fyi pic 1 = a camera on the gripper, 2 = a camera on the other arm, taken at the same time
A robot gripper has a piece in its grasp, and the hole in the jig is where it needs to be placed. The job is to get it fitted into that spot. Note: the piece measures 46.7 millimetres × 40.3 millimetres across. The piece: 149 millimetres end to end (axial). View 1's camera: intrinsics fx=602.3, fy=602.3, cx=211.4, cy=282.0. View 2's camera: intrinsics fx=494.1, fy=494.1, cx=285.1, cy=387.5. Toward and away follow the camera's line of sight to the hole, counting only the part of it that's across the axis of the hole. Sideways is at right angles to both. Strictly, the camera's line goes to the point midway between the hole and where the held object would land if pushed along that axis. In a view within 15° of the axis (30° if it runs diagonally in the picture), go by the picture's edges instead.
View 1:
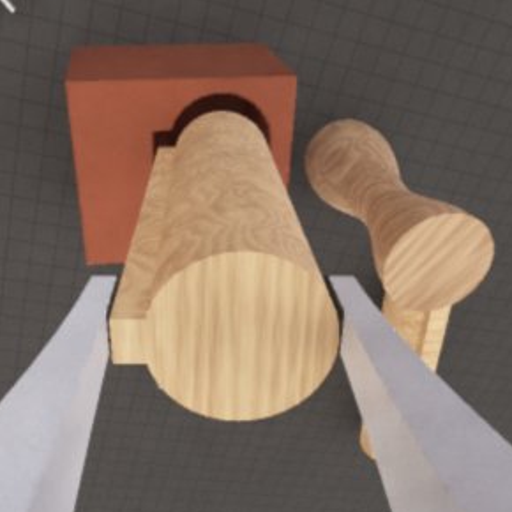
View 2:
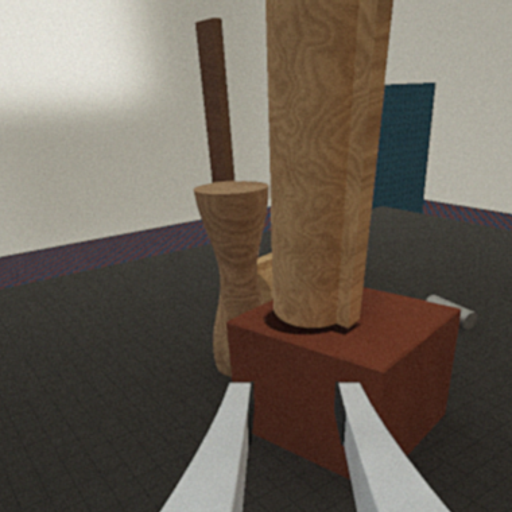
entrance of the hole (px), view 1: (220, 145)
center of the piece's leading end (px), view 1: (221, 159)
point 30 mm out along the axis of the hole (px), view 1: (232, 172)
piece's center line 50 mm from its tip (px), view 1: (225, 195)
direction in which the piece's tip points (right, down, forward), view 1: [-0.01, -0.44, 0.90]
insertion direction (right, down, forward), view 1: [-0.14, -0.53, 0.83]
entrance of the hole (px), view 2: (306, 316)
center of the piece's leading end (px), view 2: (311, 306)
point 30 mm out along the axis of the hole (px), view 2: (305, 260)
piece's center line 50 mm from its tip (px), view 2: (314, 212)
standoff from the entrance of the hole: 4.2 mm
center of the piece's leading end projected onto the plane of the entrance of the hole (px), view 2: (311, 313)
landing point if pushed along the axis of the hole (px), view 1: (219, 156)

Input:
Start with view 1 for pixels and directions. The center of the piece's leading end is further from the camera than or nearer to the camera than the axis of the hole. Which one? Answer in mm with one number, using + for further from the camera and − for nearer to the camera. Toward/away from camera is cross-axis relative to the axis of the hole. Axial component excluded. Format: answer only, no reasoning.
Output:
4.2

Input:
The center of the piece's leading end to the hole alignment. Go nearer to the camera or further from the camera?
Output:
nearer

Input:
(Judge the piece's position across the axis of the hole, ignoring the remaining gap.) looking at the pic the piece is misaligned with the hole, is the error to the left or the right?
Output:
to the left

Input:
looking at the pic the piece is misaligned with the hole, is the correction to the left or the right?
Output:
to the right

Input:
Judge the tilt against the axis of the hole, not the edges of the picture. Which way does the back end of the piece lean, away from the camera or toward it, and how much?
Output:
Toward the camera, 9 degrees.

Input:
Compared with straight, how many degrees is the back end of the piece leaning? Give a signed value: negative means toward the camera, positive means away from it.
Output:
-9°

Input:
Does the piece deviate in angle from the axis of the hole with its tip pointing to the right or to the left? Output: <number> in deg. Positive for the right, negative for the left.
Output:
4

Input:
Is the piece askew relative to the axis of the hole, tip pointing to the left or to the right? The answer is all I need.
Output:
right

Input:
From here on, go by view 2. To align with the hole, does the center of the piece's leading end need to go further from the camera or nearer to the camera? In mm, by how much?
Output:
nearer, 3.7 mm
